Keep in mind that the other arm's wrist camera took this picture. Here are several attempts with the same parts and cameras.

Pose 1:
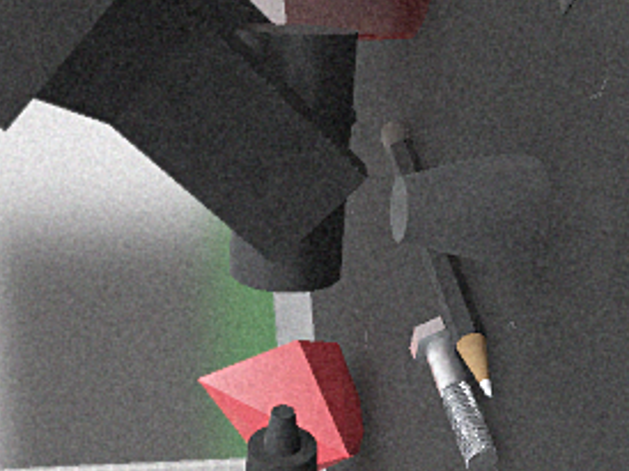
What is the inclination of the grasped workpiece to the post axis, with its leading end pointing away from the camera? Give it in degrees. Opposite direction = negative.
-8
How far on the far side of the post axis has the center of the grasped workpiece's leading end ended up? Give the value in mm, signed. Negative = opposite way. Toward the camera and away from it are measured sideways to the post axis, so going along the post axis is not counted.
0.0
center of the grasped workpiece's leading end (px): (285, 274)
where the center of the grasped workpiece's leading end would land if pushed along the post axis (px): (282, 411)
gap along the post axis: 24.0 mm

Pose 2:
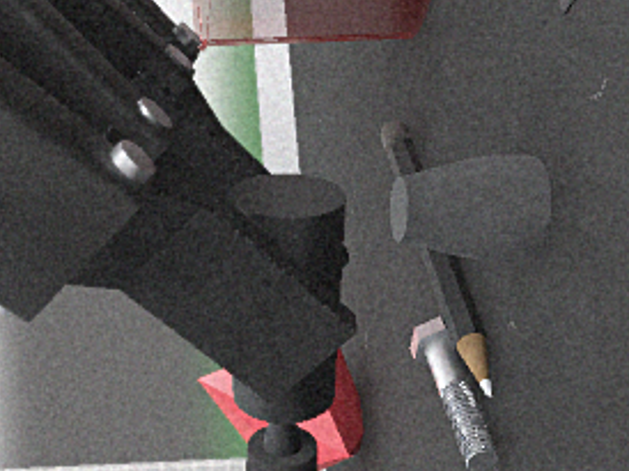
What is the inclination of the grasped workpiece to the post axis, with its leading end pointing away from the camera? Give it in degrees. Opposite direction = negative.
0
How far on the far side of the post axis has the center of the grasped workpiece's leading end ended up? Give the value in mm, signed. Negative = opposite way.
-0.1
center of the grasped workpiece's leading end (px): (283, 395)
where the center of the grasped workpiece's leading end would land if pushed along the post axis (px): (283, 411)
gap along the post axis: 3.2 mm

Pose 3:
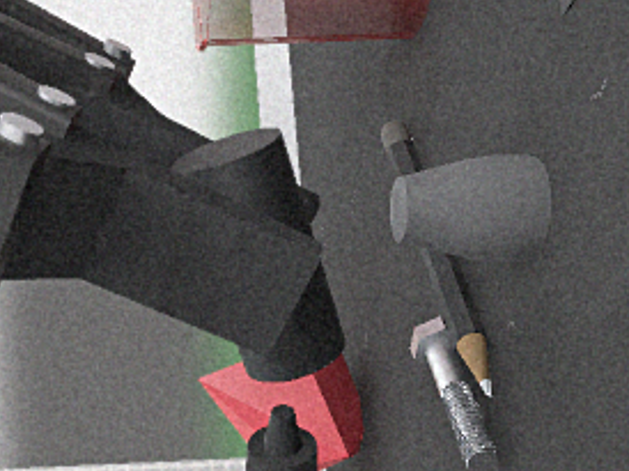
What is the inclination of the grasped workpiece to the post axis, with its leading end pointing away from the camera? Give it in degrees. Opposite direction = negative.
-5
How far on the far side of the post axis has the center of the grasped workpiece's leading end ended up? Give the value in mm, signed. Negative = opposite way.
+0.7
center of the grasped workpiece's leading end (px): (295, 356)
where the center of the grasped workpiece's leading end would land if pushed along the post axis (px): (294, 408)
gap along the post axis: 9.9 mm

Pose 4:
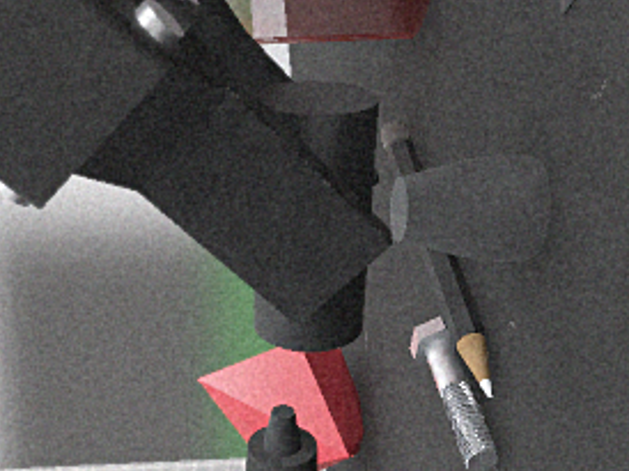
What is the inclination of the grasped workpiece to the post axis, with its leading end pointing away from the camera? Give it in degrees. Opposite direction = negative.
-1
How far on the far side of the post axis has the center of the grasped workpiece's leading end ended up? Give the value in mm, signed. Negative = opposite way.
-2.1
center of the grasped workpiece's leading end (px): (308, 326)
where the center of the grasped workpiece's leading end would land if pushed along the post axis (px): (304, 419)
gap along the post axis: 16.8 mm
